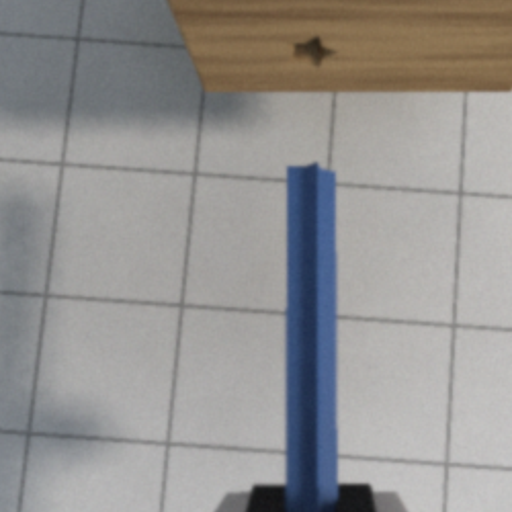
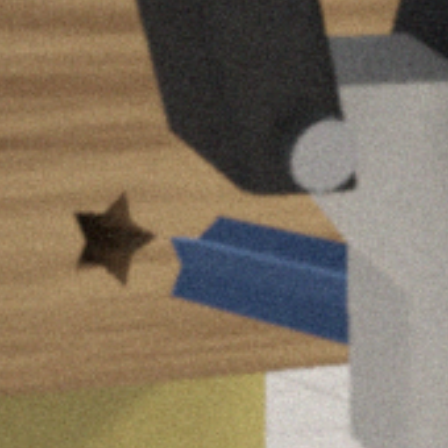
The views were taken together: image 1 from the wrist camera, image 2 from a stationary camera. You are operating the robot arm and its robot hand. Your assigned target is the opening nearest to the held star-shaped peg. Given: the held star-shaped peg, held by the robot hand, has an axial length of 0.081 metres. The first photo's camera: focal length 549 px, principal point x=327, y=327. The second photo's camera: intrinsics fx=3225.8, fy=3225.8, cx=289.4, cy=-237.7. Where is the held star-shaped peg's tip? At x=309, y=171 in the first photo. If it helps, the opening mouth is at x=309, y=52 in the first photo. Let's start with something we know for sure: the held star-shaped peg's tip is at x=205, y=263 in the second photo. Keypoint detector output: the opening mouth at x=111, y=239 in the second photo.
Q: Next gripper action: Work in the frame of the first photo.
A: It's lined up and straight, so guide it straight in.
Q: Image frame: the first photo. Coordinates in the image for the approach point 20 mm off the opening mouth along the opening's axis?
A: x=310, y=177
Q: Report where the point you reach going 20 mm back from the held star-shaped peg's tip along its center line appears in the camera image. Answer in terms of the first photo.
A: x=309, y=302
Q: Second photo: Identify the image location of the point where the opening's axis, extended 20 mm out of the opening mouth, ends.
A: x=211, y=264
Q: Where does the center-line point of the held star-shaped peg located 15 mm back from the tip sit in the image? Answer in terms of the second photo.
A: x=290, y=284
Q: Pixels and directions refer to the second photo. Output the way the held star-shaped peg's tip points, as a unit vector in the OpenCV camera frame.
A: [-0.46, 0.03, 0.89]
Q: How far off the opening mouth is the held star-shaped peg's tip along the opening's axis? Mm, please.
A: 19 mm
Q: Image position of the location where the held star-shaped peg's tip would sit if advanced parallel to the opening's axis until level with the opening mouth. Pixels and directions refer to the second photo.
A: x=109, y=239
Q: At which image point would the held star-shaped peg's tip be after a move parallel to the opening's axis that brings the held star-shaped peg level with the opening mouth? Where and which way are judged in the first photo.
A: x=309, y=52
